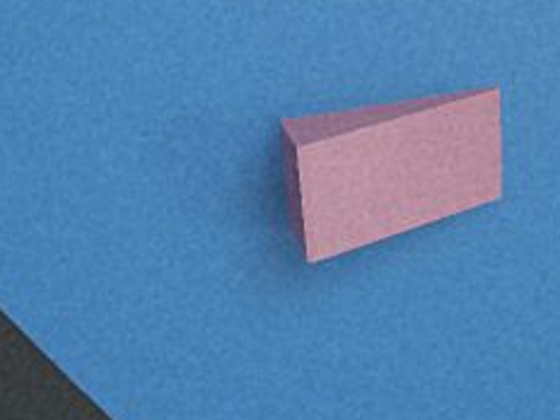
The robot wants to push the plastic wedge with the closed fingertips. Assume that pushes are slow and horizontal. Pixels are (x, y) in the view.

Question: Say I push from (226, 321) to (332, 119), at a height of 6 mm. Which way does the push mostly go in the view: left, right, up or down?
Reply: up

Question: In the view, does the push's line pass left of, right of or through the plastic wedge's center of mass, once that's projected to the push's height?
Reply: Left of it

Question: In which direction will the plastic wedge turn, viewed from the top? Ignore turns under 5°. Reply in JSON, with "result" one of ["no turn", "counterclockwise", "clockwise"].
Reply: {"result": "clockwise"}
